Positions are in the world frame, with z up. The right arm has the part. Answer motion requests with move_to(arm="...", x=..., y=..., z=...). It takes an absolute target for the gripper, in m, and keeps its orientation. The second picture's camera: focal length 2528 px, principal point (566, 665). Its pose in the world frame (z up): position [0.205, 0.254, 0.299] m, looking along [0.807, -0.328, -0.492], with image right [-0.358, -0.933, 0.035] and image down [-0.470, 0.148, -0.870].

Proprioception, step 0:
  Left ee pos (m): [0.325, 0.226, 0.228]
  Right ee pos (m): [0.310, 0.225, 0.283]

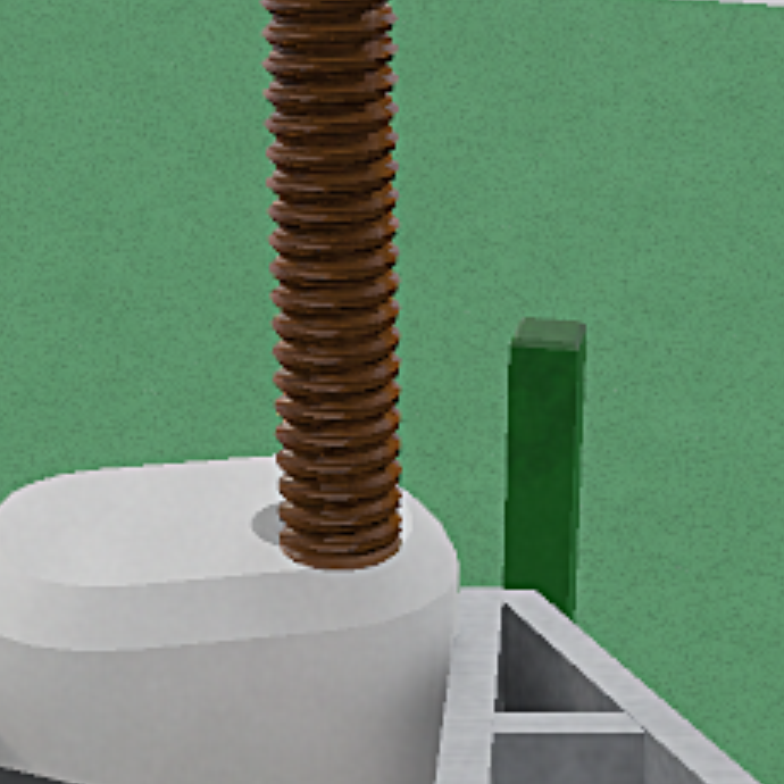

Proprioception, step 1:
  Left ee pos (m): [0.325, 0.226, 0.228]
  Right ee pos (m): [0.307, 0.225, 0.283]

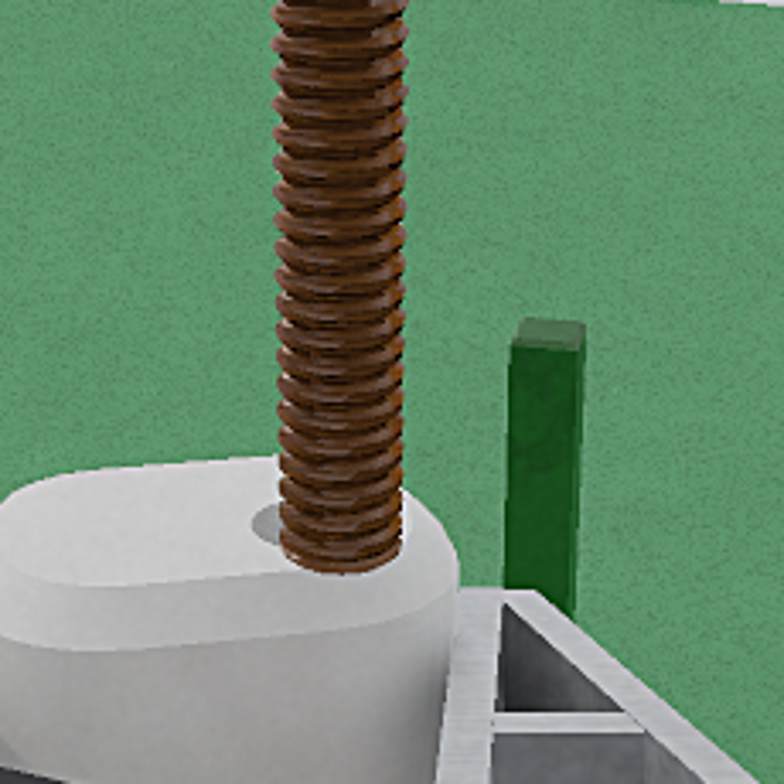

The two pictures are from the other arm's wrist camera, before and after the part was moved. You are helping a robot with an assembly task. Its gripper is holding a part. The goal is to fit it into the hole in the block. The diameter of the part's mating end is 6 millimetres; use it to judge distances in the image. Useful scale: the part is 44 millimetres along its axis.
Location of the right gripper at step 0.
[0.310, 0.225, 0.283]
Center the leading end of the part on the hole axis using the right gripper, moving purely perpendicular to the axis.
move_to(arm="right", x=0.317, y=0.223, z=0.282)
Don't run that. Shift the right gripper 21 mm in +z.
move_to(arm="right", x=0.307, y=0.225, z=0.304)
